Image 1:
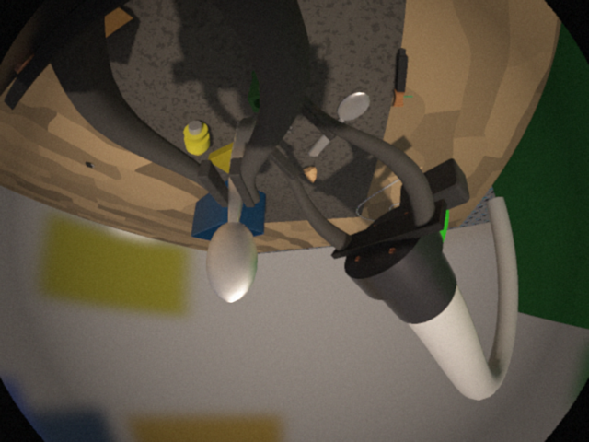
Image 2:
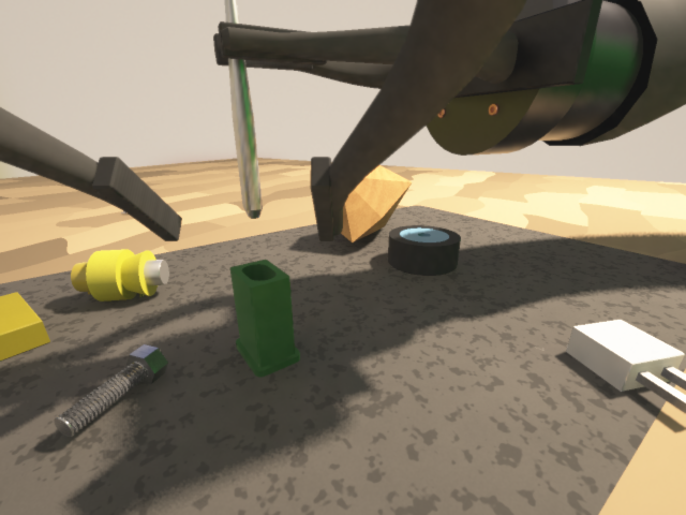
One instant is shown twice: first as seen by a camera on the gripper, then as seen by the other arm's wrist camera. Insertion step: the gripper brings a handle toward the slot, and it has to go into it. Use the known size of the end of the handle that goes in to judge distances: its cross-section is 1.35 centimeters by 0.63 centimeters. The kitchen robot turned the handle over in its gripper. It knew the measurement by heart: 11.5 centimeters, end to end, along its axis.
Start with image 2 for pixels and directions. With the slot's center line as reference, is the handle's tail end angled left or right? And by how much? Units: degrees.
0°

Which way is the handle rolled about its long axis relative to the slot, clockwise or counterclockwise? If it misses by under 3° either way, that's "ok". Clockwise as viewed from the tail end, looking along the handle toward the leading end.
Clockwise

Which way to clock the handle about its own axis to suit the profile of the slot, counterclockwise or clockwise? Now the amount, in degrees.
Counterclockwise, 9°

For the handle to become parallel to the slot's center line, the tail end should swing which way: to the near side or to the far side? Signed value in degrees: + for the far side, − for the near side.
0

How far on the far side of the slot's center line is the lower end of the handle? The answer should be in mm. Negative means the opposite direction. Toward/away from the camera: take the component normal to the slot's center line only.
10.4

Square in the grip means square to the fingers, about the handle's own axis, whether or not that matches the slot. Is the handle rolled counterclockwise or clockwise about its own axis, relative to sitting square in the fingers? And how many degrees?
Counterclockwise, 1°
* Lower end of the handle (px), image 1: (247, 119)
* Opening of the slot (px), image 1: (265, 102)
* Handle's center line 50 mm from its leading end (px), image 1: (238, 181)
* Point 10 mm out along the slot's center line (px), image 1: (264, 111)
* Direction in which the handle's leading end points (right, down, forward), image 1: [0.00, -0.95, 0.31]
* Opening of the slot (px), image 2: (258, 272)
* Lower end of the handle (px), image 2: (253, 216)
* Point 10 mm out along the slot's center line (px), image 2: (256, 248)
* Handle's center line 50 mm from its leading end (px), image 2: (238, 76)
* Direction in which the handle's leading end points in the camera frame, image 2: [0.00, 0.93, 0.38]
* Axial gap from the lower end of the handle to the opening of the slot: 20.2 mm
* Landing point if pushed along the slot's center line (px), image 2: (258, 262)
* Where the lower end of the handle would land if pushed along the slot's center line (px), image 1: (251, 101)

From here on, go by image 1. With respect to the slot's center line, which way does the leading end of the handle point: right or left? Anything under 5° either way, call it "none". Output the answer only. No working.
none
